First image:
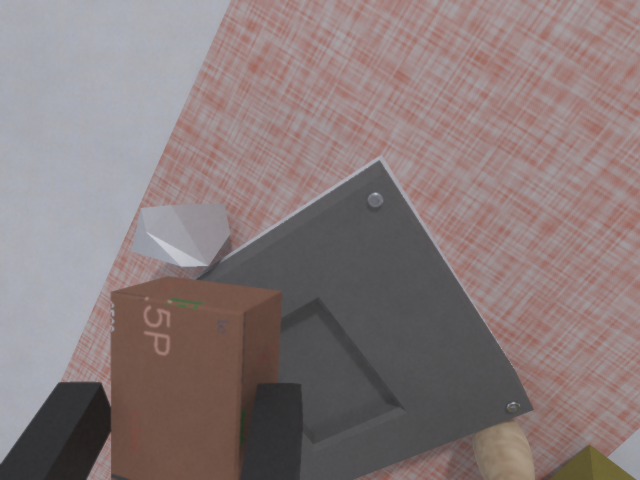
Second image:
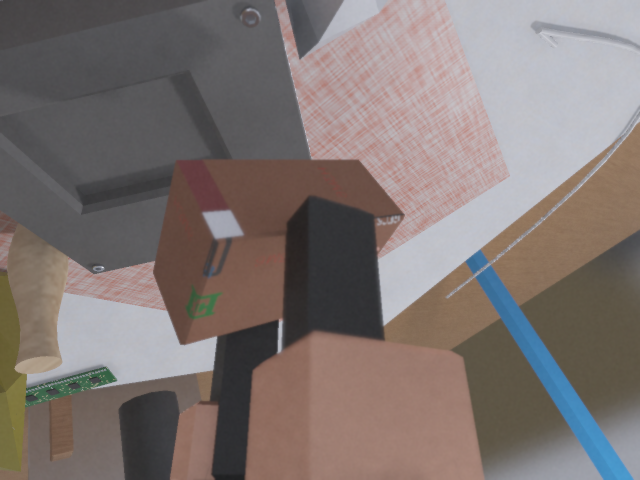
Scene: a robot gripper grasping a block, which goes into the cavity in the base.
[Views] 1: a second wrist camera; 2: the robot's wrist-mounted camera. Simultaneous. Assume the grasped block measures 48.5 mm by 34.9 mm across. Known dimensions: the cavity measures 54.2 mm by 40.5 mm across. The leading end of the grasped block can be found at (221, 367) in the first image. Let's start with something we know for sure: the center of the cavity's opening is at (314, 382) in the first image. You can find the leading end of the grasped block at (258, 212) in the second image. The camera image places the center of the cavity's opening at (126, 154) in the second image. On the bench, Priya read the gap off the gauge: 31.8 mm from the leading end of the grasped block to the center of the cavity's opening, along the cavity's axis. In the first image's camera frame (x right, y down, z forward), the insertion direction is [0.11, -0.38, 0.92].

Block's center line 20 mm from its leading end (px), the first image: (176, 400)
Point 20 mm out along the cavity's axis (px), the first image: (307, 424)
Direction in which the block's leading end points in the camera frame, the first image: [0.29, -0.09, 0.95]
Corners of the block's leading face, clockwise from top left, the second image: (177, 160), (354, 159), (308, 244), (155, 268)
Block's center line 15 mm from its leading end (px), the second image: (283, 255)
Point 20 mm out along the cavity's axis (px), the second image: (121, 208)
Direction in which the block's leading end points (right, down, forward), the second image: [-0.48, -0.73, 0.49]
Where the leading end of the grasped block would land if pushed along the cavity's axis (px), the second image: (248, 124)
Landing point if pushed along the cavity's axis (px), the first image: (251, 307)

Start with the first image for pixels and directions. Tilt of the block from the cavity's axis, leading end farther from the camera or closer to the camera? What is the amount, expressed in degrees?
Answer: Farther, 13°

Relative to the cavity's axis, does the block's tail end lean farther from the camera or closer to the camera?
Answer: Closer

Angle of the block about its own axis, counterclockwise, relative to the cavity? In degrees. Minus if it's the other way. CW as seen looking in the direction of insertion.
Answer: -35

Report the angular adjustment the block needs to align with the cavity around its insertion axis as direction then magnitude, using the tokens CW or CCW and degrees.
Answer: CCW 35

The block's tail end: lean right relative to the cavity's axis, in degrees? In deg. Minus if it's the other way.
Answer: -15

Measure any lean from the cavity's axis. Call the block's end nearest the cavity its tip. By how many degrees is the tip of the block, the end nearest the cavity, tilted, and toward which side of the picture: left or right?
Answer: 15° to the right

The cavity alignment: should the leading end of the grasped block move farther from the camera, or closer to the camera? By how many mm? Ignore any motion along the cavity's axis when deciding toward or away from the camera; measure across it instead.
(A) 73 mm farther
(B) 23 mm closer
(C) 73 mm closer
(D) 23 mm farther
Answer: D

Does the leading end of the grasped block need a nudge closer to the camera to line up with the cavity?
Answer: No

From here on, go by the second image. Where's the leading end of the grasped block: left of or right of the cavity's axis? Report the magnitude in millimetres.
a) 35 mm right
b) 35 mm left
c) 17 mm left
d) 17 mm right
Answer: a

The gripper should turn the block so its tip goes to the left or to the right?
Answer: So the tip goes to the right.

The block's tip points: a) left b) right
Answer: a

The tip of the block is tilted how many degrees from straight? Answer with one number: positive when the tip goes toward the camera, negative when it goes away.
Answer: -8°

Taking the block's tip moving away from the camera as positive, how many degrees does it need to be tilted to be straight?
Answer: -8°
